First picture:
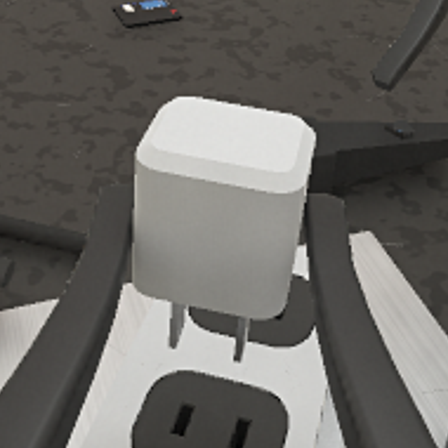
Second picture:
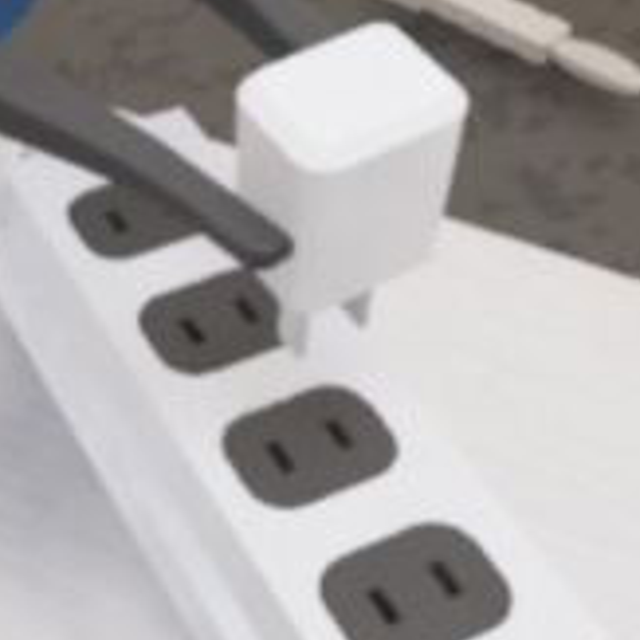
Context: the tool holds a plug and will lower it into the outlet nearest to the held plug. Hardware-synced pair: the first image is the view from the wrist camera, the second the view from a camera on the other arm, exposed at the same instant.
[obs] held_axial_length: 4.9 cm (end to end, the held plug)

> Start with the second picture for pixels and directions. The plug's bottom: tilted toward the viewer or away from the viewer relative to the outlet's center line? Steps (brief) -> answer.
Bottom at [322, 332]
30 mm back along its center line: [339, 194]
If it were straight, that would be at [340, 187]
The difference has a component of 6.7 px toward the viewer
At about 4.35 px/mm, that's 6.7 / 4.35 = 1.5 mm
Its back end leans asin(1.5 / 30) = 3° that way, so its bottom points away from the viewer
Answer: Away
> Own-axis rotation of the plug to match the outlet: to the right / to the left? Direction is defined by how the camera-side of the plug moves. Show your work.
Across its bottom, its midline runs from [288, 349] to [357, 316]
Matched to the outlet, that would run from [286, 347] to [358, 318]
So it's rolled about 4° to the right
Answer: Left
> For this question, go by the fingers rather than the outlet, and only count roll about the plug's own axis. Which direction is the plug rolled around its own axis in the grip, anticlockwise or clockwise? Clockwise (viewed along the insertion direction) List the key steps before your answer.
Across its bottom, its midline runs from [288, 349] to [357, 316]
Square in the fingers, that would run from [292, 353] to [352, 312]
So it's rolled about 10° clockwise
Answer: Clockwise
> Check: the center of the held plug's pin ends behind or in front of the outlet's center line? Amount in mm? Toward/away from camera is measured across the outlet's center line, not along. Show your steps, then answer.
The second picture: bottom at [322, 332], outlet at [309, 444]
The first picture: bottom at [208, 344], outlet at [211, 426]
Let g be the gap along the axis, d the offset away from the second picture's camera, and s the offset to the right in the second picture
s ≈ 0.0 mm
In the second picture it looks 19.2 mm out along the axis: 0.65 g + 0.76 d = 19.2
In the first picture it looks 14.7 mm out along the axis: 0.58 g - 0.54 d + 0.61 s = 14.7
Solving: g = 27.2 mm, d = 2.0 mm
Answer: Behind, 2.0 mm
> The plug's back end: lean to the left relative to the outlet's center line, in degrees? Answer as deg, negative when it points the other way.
0
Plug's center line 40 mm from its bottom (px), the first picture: [225, 176]
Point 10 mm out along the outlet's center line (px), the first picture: [213, 396]
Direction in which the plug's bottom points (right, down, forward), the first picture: [-0.11, 0.86, 0.50]
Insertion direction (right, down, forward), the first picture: [-0.07, 0.84, 0.53]
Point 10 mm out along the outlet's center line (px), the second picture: [313, 409]
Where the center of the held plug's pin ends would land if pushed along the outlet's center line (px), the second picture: [310, 436]
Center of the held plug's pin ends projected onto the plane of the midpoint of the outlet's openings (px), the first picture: [203, 431]
